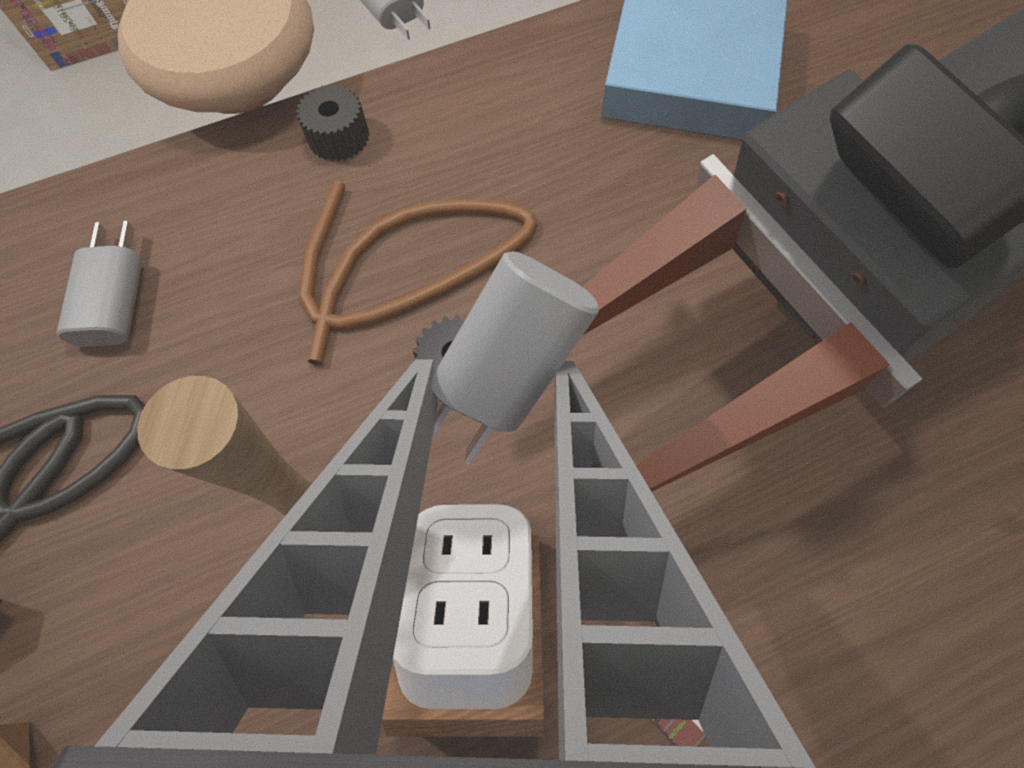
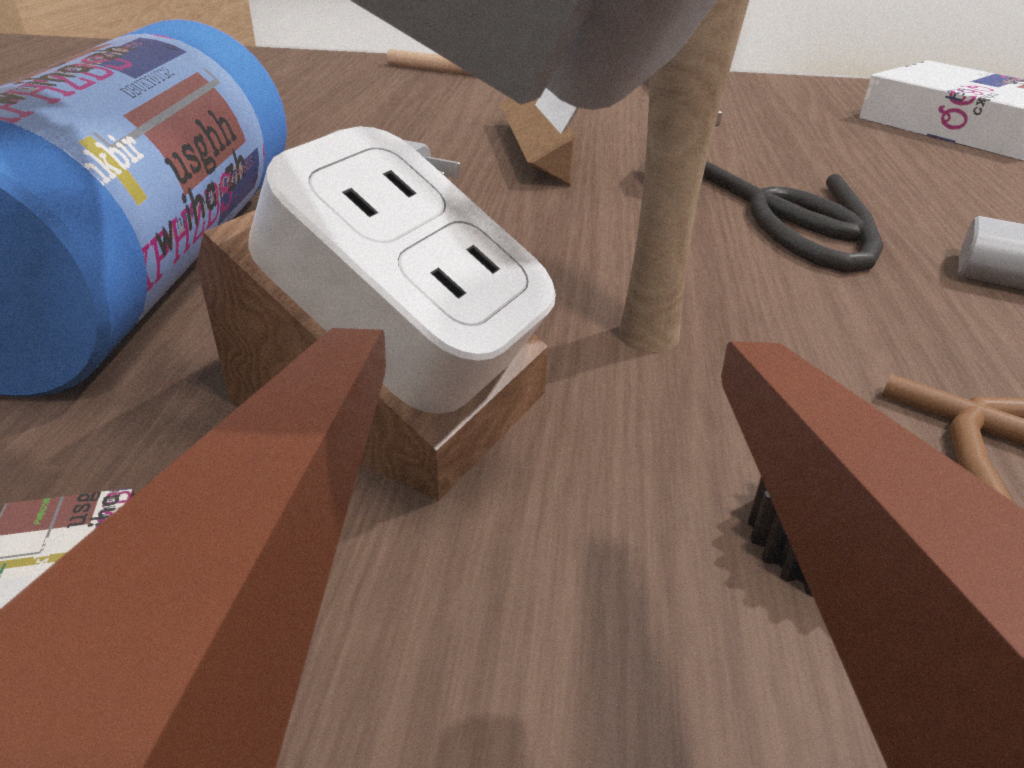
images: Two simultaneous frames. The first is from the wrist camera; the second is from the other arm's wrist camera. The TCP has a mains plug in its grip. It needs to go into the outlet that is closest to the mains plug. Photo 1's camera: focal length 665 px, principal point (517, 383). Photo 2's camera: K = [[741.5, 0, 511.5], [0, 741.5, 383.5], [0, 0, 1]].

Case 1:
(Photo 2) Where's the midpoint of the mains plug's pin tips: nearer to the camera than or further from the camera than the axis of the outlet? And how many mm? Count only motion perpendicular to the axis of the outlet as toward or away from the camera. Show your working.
Photo 2: tip at (577, 96), outlet at (466, 270)
Photo 1: tip at (447, 448), outlet at (467, 544)
Let g be the gap along the axis, d the offset away from photo 2's camera, and s the offset to the right in photo 2
s ≈ 0.9 mm
In photo 2 it looks 34.4 mm out along the axis: 0.77 g + 0.64 d = 34.4
In photo 1 it looks -3.1 mm across the axis (right is positive): -0.99 d - 0.14 s = -3.1
Solving: g = 42.2 mm, d = 3.0 mm
Answer: 3.0 mm further
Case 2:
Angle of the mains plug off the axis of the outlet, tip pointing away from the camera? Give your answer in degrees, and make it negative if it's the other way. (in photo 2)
31
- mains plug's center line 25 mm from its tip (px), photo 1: (489, 380)
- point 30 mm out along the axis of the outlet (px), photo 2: (533, 157)
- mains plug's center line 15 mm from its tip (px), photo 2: (607, 44)
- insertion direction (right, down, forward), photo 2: [-0.44, 0.55, 0.71]
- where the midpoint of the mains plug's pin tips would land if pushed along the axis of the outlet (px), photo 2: (474, 265)
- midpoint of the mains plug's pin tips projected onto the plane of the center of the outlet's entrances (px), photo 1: (457, 544)
